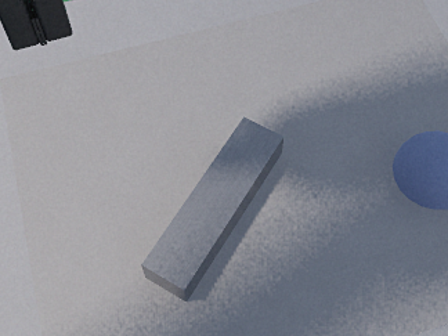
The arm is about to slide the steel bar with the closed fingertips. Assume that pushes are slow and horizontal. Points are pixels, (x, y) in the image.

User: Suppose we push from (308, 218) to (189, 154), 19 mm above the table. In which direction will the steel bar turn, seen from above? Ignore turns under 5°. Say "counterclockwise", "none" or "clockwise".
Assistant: counterclockwise
